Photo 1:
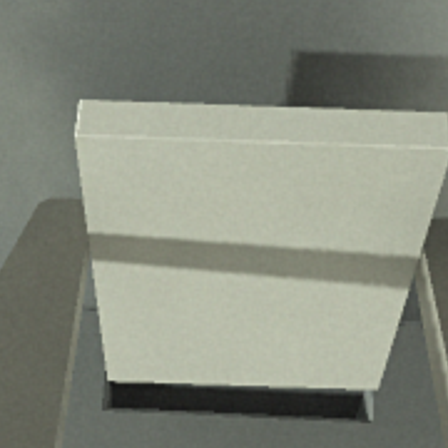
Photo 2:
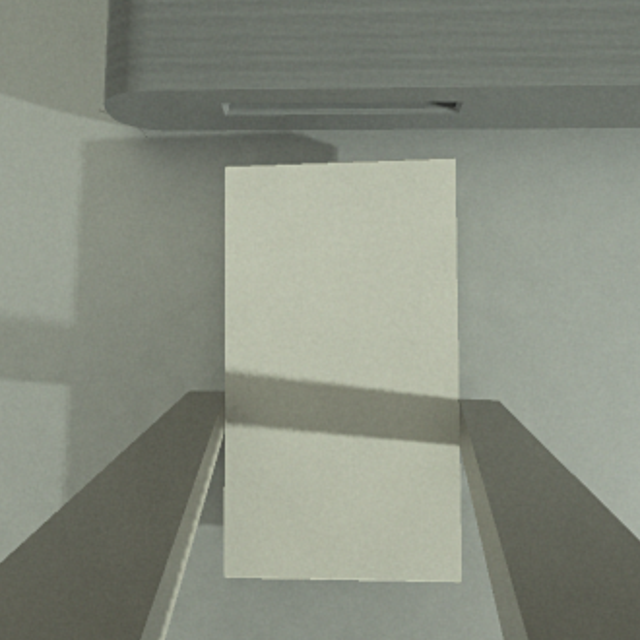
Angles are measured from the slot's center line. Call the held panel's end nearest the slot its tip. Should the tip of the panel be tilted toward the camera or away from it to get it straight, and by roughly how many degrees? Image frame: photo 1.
Toward the camera, 2°

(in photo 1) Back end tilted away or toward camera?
toward

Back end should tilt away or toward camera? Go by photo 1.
away

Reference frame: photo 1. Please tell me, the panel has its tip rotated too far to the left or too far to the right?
Too far to the right.
